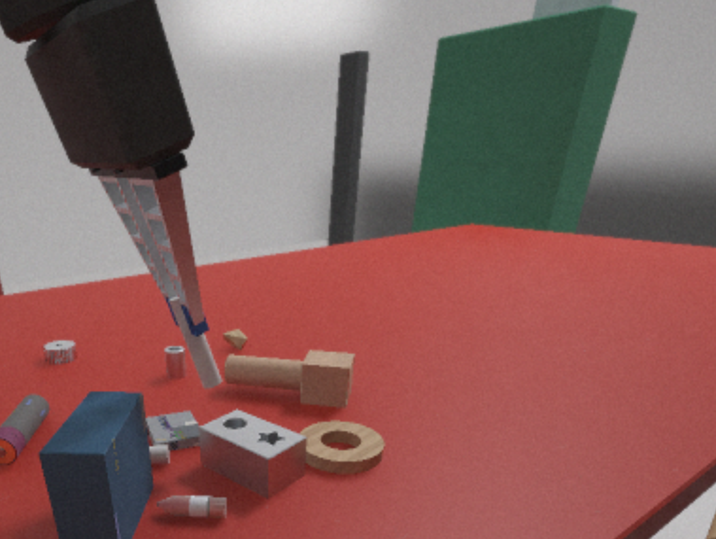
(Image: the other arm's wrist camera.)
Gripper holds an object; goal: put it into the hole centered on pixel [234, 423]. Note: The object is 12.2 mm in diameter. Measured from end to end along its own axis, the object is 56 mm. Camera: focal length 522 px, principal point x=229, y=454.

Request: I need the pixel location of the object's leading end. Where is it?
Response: x=212, y=383

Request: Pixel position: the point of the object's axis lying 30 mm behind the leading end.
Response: x=195, y=338

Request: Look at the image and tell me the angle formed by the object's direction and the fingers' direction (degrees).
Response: 10.3 degrees

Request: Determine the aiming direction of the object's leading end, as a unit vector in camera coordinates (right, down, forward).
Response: [0.33, 0.83, 0.45]

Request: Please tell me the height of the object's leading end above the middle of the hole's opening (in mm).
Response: 25.1 mm

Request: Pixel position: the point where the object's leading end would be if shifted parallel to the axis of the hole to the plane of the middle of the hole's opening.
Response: x=214, y=420

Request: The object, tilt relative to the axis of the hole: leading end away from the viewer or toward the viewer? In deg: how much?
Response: Toward, 1.8 degrees

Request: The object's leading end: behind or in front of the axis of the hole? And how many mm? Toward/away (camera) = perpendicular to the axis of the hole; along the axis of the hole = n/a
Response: Hard to tell from this view: probably between 2.0 mm in front and 9.0 mm behind. A closer look or another angle would help.

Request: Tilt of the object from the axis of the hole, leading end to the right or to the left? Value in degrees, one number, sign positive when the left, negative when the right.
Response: -17.9

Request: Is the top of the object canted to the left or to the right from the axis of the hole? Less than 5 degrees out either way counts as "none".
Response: Left
